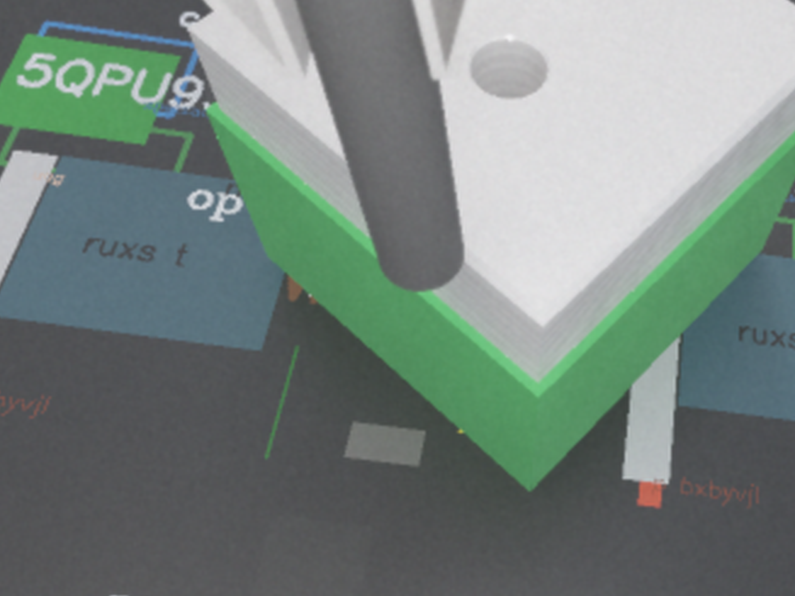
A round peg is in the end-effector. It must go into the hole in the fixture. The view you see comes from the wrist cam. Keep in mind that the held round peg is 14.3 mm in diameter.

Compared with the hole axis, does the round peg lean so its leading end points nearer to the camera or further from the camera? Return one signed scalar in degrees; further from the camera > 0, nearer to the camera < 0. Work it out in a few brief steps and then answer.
Leading end at [422, 256]
50 mm back along its center line: [374, 51]
If it were straight, that would be at [392, 44]
The difference has a component of 6.8 px nearer to the camera
At about 6.31 px/mm, that's 6.8 / 6.31 = 1.1 mm
Its tail end leans asin(1.1 / 50) = 1° that way, so its leading end points further from the camera
=> 1
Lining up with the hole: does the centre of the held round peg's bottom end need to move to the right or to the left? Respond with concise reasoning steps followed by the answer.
Leading end at [422, 256], hole at [509, 66]
Gap along the axis ≈ 0.4 mm
Pushed straight in, it lands at [422, 257]
Its miss has a component of 95.8 px to the left
Scale that way ≈ 5.65 px/mm
Offset = 95.8 / 5.65 = 17.0 mm
=> right
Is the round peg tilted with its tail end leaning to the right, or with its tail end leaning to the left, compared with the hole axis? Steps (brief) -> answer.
Leading end at [422, 256]
50 mm back along its center line: [374, 51]
If it were straight, that would be at [392, 44]
The difference has a component of 17.1 px to the left
At about 8.48 px/mm, that's 17.1 / 8.48 = 2.0 mm
Its tail end leans asin(2.0 / 50) = 2° that way, so its leading end points to the right
=> left
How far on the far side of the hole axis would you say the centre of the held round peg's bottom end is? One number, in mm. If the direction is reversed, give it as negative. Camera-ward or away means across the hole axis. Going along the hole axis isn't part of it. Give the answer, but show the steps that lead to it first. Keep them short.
Leading end at [422, 256], hole at [509, 66]
Gap along the axis ≈ 0.4 mm
Pushed straight in, it lands at [422, 257]
Its miss has a component of 188.6 px nearer to the camera
Scale that way ≈ 4.54 px/mm
Offset = 188.6 / 4.54 = 41.5 mm
=> -41.5
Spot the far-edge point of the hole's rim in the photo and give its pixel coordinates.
[506, 37]
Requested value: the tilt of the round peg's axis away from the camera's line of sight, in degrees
30 deg
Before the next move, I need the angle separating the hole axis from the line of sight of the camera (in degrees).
42 deg
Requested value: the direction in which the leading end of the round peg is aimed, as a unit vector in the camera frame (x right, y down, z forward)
[-0.08, 0.43, 0.90]
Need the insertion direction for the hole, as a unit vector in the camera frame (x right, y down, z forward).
[-0.11, 0.45, 0.88]
